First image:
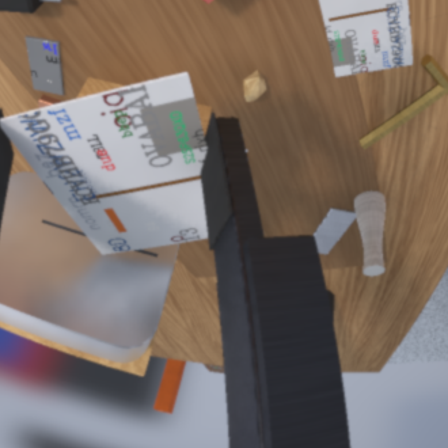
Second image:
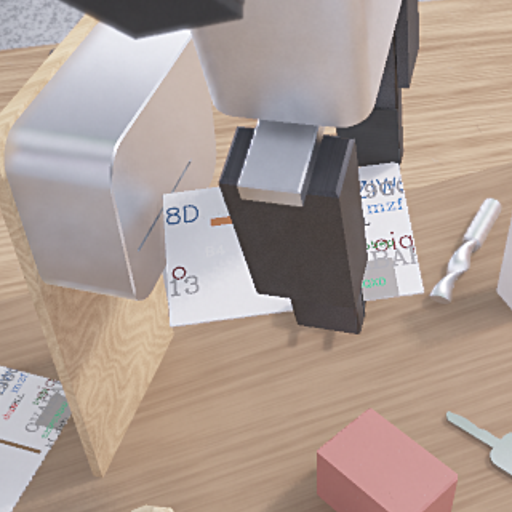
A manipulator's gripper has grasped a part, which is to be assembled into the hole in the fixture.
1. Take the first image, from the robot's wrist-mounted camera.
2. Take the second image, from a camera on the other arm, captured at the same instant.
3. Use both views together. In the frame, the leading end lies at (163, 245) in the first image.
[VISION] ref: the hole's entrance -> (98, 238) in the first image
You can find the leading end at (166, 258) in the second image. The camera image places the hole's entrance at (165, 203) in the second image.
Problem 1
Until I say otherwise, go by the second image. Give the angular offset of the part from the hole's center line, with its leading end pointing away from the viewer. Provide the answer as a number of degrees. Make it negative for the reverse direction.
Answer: -12

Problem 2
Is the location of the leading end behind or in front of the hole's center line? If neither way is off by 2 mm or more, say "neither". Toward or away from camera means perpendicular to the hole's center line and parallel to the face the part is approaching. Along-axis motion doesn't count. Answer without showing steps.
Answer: In front

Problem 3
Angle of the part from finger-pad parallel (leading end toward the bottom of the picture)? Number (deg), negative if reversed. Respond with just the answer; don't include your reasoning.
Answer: 20

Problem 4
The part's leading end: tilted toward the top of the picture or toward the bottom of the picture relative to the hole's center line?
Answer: Down

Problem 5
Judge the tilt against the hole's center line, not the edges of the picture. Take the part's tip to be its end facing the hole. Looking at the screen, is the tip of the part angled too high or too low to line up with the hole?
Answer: Too low

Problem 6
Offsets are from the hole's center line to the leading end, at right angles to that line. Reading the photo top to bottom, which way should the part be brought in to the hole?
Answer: Toward the top

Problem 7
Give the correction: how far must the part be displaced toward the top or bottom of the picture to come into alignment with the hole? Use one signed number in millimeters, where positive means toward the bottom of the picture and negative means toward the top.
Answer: -19.6 mm

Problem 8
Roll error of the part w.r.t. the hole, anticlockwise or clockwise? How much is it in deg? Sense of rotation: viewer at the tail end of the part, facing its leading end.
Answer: Anticlockwise, 17°
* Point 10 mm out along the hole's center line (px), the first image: (98, 228)
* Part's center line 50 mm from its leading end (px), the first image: (127, 177)
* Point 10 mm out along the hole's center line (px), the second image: (191, 207)
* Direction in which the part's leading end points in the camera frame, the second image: [-0.99, 0.13, 0.03]
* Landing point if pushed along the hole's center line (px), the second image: (137, 253)
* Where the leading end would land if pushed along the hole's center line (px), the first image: (159, 255)
